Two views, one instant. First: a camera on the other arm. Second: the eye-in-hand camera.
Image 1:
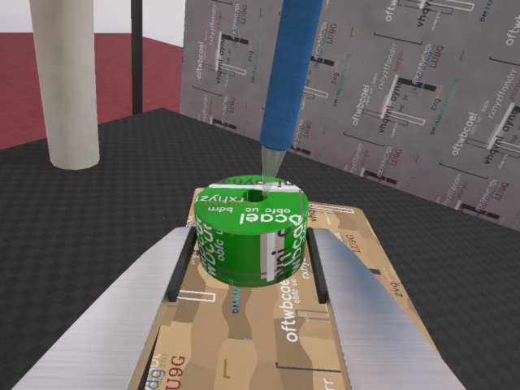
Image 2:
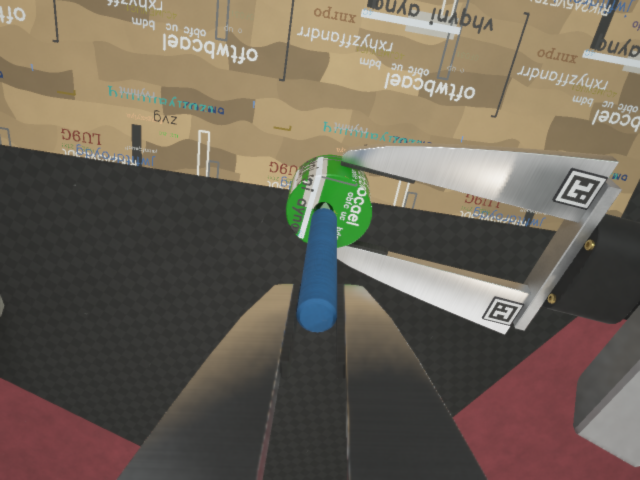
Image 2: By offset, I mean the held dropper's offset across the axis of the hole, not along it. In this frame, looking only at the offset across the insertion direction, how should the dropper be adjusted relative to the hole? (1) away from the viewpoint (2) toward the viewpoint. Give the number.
1

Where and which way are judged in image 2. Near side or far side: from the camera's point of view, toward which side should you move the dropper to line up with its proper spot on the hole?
Far side

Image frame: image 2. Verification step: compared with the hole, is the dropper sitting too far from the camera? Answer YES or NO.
NO

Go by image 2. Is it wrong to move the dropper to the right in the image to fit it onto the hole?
Yes

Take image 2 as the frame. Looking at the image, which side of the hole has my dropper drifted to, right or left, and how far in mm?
Right, 0.8 mm

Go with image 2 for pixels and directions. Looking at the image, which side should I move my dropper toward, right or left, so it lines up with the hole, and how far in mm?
Left, 0.8 mm

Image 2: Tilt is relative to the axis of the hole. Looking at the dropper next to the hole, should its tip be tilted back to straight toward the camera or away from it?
Its tip should be tilted back toward the camera.
